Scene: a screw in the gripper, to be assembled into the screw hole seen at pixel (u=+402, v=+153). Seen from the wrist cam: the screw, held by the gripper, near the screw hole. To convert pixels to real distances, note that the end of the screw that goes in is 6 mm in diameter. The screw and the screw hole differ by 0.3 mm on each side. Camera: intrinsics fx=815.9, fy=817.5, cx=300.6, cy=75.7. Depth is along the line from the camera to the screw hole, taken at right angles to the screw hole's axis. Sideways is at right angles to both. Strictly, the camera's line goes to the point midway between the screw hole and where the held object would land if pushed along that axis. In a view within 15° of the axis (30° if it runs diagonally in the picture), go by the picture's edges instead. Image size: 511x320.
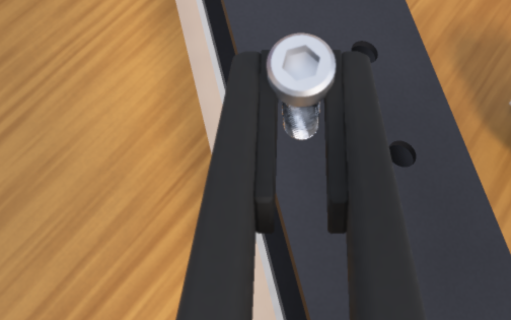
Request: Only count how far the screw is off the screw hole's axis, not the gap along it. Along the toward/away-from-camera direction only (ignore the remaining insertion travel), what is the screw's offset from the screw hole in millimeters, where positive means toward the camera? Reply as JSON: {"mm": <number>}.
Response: {"mm": 30}

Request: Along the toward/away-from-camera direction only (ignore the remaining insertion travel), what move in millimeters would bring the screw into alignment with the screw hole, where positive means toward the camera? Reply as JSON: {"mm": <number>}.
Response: {"mm": -30}

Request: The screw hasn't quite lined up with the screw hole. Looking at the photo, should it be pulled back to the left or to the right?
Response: It should be pulled back to the right.

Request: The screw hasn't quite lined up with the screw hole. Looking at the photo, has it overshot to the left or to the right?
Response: It has overshot to the left.

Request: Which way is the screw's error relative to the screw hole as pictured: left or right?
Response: Left

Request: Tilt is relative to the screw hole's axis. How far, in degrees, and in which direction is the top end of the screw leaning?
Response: 5° to the left

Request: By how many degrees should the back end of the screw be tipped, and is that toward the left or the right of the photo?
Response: 5°, toward the right.

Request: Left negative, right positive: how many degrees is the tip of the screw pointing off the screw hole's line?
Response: 5°

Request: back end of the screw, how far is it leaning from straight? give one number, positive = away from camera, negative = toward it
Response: -18°
